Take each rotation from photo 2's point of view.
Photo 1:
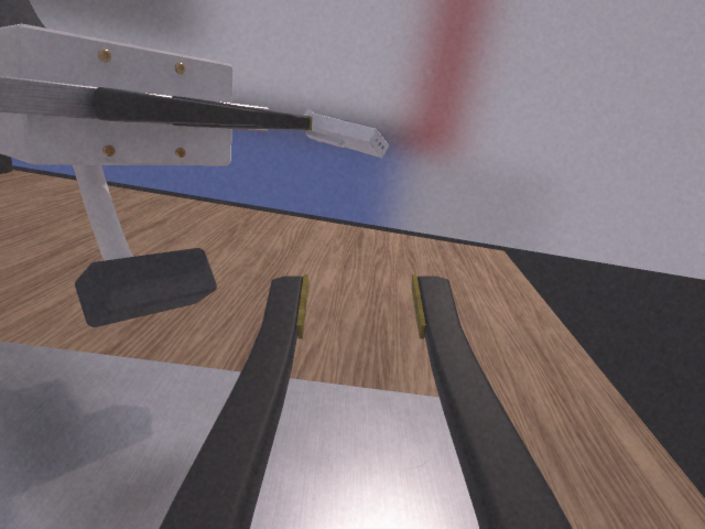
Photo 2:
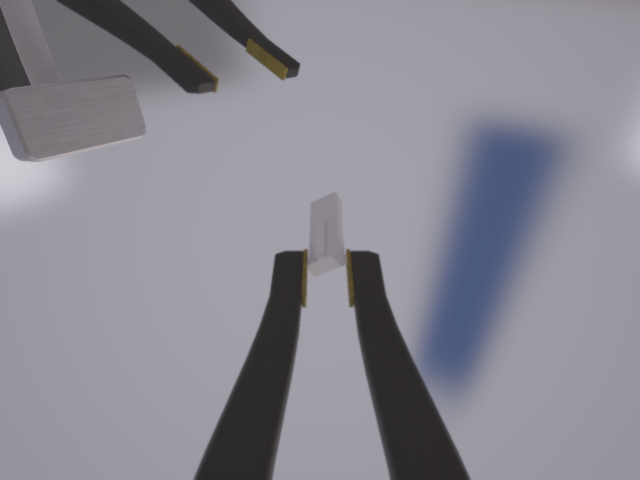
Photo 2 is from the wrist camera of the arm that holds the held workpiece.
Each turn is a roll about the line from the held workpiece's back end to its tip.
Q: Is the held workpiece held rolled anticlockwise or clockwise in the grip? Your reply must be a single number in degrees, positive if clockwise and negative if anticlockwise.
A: -29
